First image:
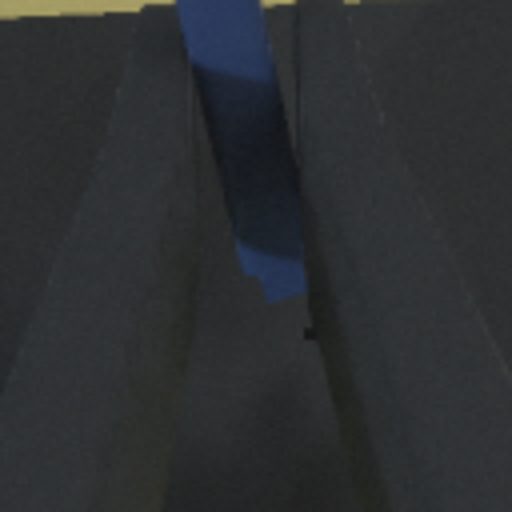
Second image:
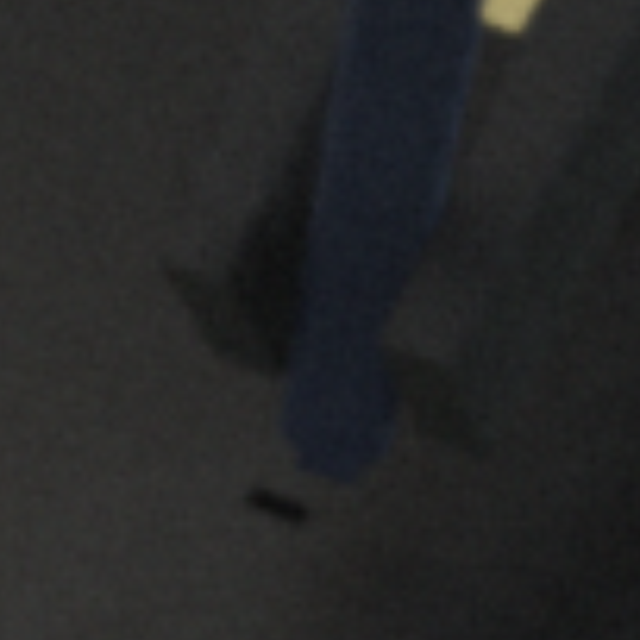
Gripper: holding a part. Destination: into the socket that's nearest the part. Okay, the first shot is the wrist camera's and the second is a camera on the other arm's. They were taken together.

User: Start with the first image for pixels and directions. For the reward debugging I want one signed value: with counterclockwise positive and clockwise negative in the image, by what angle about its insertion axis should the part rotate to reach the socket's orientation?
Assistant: -10°
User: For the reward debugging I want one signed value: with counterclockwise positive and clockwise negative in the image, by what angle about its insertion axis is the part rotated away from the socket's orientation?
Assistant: 10°
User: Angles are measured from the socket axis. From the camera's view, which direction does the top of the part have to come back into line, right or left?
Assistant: Right
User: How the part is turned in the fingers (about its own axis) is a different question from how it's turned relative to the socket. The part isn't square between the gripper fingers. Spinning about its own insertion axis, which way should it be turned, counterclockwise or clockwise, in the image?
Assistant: clockwise
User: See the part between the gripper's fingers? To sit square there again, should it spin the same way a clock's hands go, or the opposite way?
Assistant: It should spin the same way as a clock's hands, by 10°.
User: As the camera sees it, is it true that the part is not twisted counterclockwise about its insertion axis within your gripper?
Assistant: No
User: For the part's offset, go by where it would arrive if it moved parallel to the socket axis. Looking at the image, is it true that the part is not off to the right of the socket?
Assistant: Yes
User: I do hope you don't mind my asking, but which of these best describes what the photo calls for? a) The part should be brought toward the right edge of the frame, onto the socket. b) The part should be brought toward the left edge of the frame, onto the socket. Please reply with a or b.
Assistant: a
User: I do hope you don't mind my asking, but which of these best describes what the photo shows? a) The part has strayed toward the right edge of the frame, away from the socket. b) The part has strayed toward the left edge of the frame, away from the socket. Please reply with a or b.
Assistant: b
